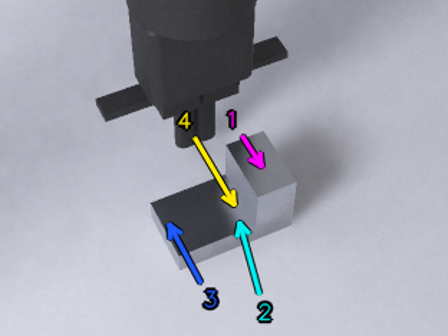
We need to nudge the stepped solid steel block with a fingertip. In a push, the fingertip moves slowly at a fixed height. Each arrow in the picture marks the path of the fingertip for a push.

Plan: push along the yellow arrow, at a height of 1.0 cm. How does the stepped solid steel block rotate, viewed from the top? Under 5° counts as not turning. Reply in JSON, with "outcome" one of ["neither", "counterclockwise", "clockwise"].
{"outcome": "neither"}
